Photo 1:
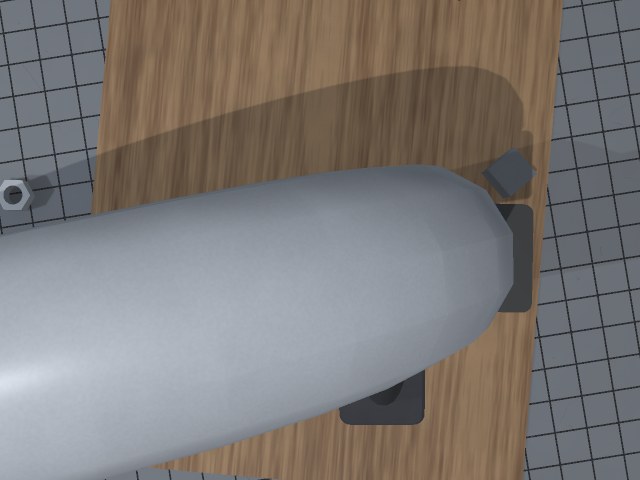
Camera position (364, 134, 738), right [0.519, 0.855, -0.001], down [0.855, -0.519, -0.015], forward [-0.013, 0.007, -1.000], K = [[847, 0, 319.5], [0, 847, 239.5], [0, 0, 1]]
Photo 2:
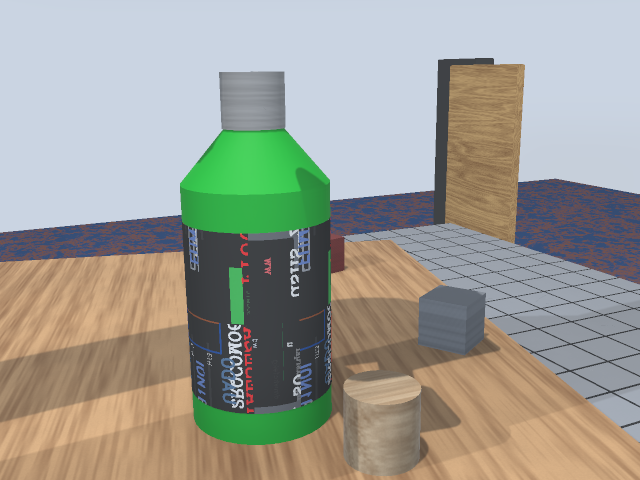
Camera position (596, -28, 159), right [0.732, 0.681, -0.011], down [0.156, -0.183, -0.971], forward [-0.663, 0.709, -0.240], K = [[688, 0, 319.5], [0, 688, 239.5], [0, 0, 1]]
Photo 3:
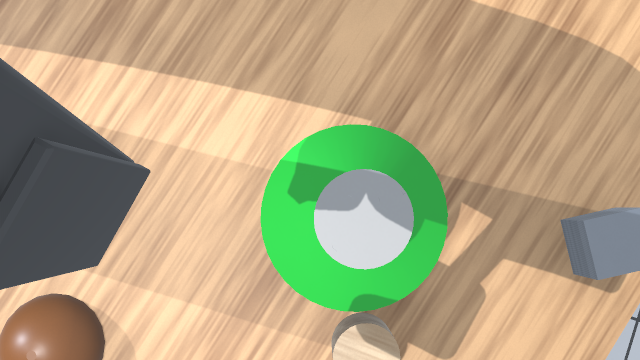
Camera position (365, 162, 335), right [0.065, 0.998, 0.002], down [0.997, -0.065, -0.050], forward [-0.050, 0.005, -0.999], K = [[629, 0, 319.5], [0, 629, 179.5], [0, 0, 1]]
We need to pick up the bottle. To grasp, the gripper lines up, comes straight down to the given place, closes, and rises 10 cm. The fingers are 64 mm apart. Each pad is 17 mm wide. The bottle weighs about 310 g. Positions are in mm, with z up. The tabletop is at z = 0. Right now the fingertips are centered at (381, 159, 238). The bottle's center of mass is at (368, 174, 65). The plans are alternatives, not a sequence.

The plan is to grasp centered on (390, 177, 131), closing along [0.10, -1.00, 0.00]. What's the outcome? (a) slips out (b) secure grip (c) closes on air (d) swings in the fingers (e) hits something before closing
a

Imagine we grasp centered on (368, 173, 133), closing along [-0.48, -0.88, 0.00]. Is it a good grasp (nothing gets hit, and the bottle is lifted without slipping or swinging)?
Yes.

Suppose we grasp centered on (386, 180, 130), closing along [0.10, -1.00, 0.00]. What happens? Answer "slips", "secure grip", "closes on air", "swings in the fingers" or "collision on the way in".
slips

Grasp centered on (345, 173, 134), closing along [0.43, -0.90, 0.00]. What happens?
A finger catches its edge, and pushes it aside.

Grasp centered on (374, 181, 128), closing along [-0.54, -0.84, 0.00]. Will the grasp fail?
No.

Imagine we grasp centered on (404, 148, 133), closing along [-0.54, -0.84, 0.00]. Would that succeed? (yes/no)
no

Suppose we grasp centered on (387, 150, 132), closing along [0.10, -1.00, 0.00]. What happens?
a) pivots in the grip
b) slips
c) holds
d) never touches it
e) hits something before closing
e

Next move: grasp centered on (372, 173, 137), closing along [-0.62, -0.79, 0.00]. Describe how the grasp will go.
It's held firmly, and lifts cleanly.

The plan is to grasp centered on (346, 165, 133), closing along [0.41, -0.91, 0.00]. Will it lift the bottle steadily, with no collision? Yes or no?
No

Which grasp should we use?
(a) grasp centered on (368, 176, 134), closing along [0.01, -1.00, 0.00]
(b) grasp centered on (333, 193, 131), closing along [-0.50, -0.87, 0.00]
(a)
